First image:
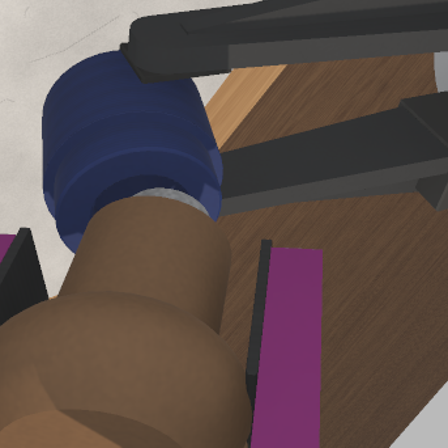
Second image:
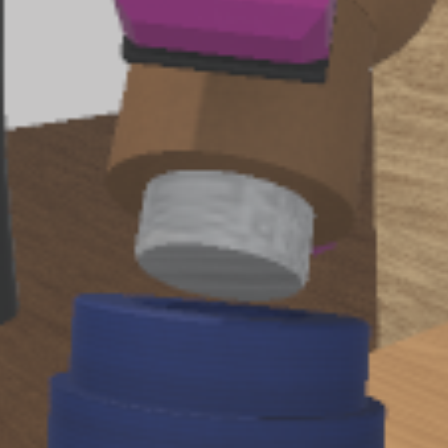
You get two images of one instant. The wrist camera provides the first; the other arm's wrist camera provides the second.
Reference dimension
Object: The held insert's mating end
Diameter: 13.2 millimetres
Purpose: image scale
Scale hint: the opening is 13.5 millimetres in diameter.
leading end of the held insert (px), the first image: (166, 222)
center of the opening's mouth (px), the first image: (142, 213)
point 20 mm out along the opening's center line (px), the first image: (162, 327)
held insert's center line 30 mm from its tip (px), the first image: (108, 423)
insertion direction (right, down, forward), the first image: [-0.31, -0.57, 0.76]
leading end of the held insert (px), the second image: (220, 274)
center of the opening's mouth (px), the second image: (221, 308)
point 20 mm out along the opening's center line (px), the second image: (241, 54)
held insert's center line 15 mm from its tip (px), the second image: (246, 97)
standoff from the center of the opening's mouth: 3 mm
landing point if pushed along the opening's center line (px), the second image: (217, 310)
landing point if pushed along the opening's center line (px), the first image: (164, 209)
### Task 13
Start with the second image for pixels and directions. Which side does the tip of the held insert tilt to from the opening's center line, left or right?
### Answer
left
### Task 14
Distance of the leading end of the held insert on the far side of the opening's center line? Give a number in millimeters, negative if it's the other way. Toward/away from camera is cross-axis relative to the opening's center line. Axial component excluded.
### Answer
-3
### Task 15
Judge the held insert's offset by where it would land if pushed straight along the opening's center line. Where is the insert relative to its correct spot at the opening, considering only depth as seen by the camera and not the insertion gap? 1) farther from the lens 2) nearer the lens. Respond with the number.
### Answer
2
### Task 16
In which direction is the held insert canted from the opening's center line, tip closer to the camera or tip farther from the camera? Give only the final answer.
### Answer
closer
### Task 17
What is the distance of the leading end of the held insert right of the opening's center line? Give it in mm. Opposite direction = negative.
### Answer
0
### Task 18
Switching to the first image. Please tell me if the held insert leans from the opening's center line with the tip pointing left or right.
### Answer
right
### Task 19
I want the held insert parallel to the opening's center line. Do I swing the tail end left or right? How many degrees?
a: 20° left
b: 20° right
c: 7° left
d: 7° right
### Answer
b
